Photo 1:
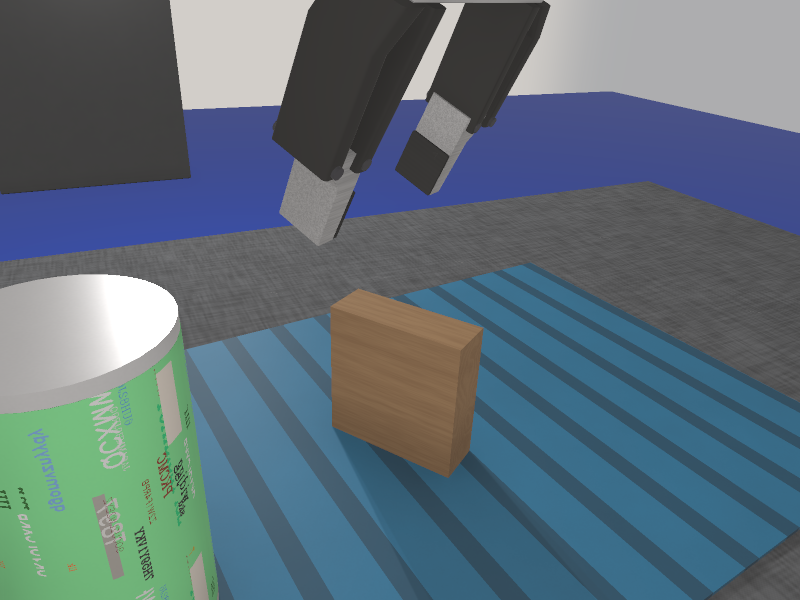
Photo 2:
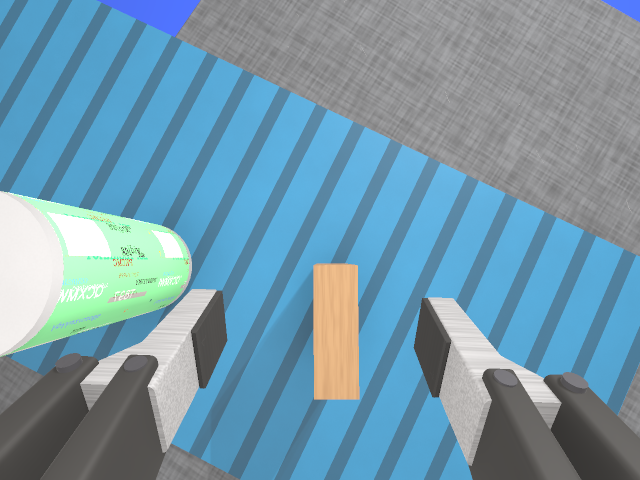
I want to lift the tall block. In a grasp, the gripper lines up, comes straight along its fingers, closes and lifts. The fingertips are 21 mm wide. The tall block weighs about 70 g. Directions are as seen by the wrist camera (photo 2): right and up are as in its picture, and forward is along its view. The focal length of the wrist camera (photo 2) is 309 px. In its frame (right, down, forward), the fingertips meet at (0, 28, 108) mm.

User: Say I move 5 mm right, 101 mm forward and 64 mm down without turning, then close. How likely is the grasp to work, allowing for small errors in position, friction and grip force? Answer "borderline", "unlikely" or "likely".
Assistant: likely

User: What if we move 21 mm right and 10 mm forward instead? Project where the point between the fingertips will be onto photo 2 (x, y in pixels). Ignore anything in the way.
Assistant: (375, 312)

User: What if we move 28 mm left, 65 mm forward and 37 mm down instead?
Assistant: (271, 356)
